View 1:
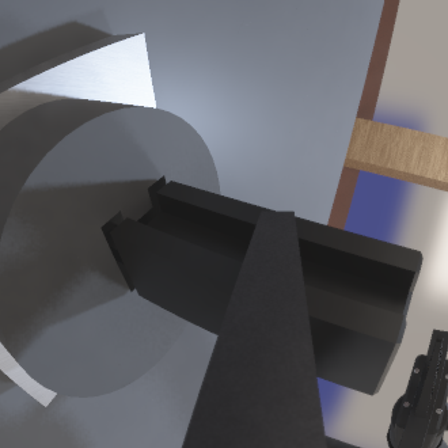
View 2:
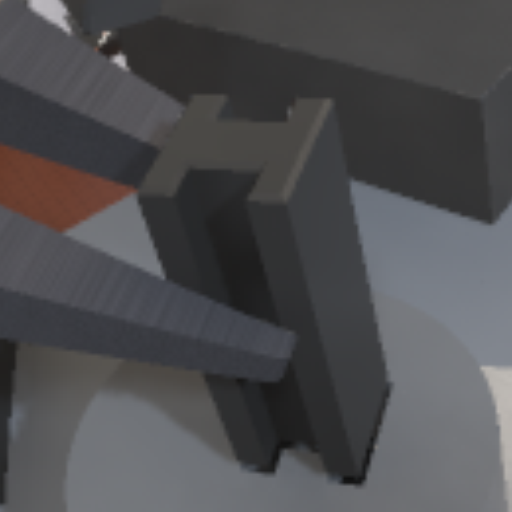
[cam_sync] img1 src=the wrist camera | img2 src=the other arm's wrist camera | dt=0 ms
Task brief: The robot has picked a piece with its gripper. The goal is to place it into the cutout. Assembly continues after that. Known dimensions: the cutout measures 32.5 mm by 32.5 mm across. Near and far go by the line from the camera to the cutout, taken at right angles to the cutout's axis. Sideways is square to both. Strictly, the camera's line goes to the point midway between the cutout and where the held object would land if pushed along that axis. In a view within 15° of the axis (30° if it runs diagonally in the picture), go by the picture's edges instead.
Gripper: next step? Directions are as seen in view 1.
It's lined up and straight, so slide it straight in.

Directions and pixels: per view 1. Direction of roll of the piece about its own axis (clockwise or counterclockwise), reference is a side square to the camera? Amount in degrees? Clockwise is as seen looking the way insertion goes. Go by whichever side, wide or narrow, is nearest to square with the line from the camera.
Clockwise, 35°
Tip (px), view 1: [151, 237]
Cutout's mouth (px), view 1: [146, 234]
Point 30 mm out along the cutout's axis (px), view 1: [211, 261]
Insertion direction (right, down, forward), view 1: [-0.91, -0.25, 0.33]
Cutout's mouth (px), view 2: [317, 426]
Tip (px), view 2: [315, 422]
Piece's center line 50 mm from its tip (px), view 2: [274, 284]
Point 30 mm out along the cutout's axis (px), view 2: [293, 348]
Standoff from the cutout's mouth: 2.4 mm
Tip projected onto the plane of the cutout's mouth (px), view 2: [316, 427]
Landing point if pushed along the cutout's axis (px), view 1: [146, 235]
